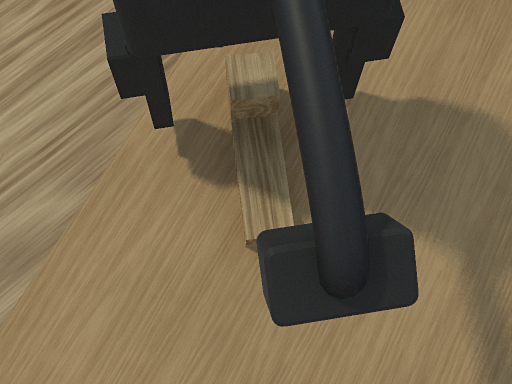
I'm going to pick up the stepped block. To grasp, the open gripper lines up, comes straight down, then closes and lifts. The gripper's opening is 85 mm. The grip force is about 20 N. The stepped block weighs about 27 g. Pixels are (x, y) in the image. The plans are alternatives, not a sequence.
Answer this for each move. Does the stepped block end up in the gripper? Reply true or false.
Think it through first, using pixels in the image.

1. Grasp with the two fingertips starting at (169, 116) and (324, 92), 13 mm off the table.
Way in: clear.
The fingers overlap it by 23 mm from their tips.
Width at the pads: 25 mm
Once gripped, the pads press on it head-on.
Weight: about 27 g
Center of mass: (256, 135), 18 mm horizontally from the middle of where it's gripped
The pads can hold that.
Answer: true

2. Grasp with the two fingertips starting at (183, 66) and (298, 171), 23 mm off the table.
Way in: clear.
The fingers overlap it by 12 mm from their tips.
They only catch its edge, so the first finger pushes it aside.
Answer: false

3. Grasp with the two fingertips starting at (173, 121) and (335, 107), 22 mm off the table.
Way in: clear.
The fingers overlap it by 13 mm from their tips.
Width at the pads: 24 mm
Once gripped, the pads press on it head-on.
Weight: about 27 g
Center of mass: (256, 135), 12 mm horizontally from the middle of where it's gripped
The pads can hold that.
Answer: true

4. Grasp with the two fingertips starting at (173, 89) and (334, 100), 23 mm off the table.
Way in: clear.
The fingers overlap it by 13 mm from their tips.
Width at the pads: 27 mm
Once gripped, the pads press on it head-on.
Weight: about 27 g
Center of mass: (256, 135), 18 mm horizontally from the middle of where it's gripped
The pads can hold that.
Answer: true

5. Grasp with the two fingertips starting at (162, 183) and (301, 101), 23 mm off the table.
Way in: clear.
The fingers overlap it by 13 mm from their tips.
They only catch its edge, so the first finger pushes it aside.
Answer: false

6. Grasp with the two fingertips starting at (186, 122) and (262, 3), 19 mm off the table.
Way in: clear.
The fingers overlap it by 16 mm from their tips.
They only catch its edge, so the first finger pushes it aside.
Answer: false
